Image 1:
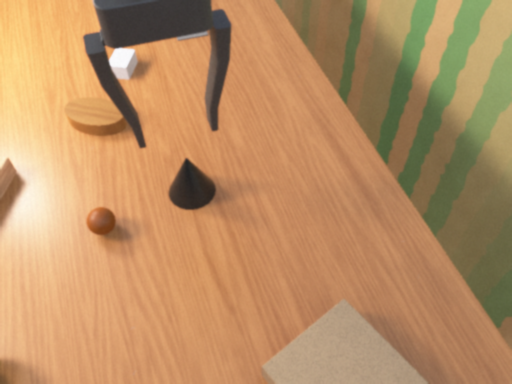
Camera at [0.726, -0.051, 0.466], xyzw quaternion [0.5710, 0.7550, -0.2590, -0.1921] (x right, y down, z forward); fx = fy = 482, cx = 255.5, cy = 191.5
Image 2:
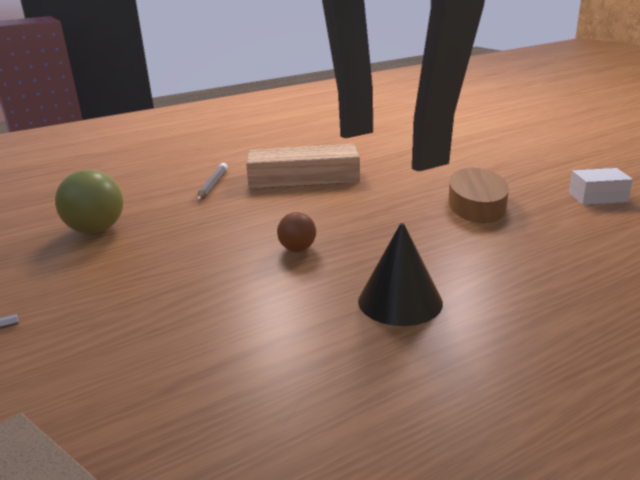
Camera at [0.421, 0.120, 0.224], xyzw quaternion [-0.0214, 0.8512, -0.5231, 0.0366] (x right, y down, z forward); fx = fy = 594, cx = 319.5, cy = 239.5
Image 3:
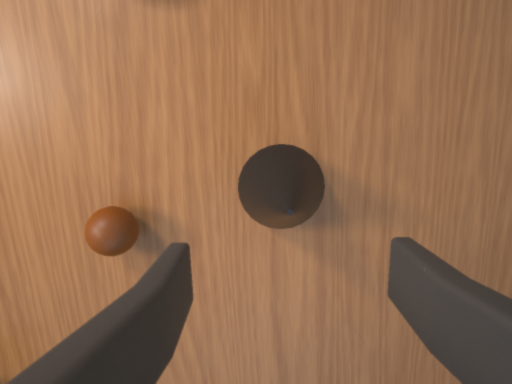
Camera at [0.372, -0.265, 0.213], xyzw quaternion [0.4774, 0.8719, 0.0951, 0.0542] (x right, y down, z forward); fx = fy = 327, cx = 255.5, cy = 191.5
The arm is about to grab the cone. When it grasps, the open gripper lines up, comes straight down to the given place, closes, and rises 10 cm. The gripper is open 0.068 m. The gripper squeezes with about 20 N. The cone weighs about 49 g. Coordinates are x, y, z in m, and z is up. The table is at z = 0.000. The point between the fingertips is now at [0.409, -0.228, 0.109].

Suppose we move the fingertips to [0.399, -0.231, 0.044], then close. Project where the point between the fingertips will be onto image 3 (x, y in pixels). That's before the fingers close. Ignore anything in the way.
[283, 198]

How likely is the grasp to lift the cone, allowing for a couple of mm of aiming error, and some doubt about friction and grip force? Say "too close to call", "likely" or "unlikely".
likely
